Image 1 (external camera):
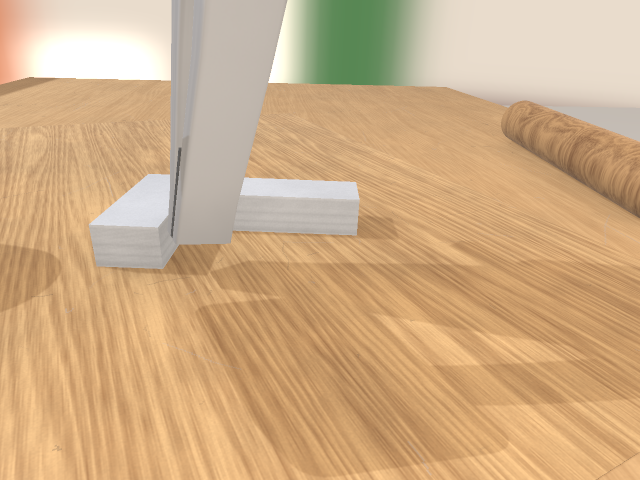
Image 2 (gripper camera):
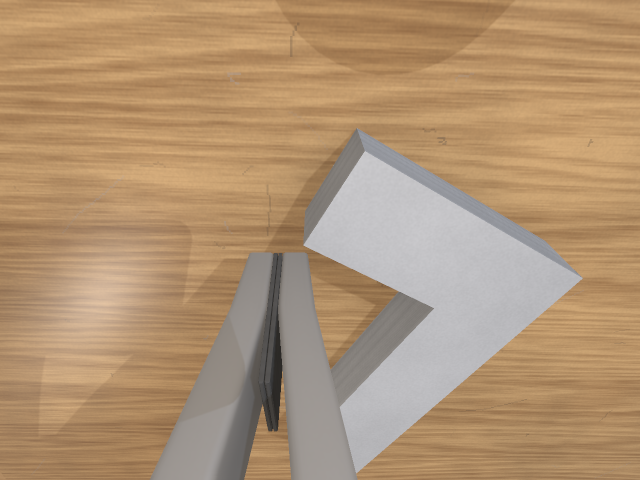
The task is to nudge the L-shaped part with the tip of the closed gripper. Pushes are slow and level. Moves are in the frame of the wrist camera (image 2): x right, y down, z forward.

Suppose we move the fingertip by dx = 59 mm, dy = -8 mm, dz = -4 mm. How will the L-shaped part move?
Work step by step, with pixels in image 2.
The push goes from (280, 281) to (496, 252).
In image 2, it goes mostly right.
The center of mass is at (404, 327). Projected to the push's height, it's at (407, 340).
The push's line passes above the center of mass.
Pushing right, above the center of mass, turns it clockwise.
Answer: It slides, and turns clockwise by about 45° (seen from above).

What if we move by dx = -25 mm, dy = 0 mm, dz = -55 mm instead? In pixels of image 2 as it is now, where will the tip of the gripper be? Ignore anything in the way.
(53, 326)
